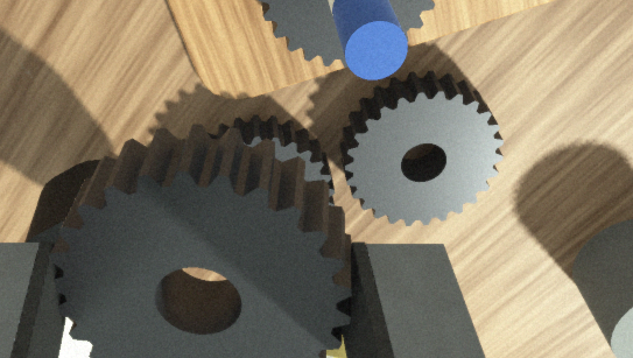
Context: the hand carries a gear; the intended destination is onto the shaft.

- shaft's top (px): (376, 51)
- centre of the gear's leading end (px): (209, 249)
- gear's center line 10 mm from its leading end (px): (199, 295)
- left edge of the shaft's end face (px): (345, 57)
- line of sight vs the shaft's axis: 26°
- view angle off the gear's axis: 38°
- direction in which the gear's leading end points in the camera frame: [0.12, -0.61, 0.78]

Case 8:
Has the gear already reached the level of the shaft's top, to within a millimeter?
no

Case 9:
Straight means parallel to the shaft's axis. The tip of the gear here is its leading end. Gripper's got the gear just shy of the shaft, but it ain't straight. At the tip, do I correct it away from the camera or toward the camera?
Toward

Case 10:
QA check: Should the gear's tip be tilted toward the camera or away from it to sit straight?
The tip should be tilted 2° toward the camera.

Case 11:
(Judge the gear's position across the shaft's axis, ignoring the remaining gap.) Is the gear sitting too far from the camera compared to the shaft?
Yes

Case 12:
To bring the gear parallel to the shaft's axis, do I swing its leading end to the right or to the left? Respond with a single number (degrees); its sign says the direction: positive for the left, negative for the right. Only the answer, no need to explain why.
+7

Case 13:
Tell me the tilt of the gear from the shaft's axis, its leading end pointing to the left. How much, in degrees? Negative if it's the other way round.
-7
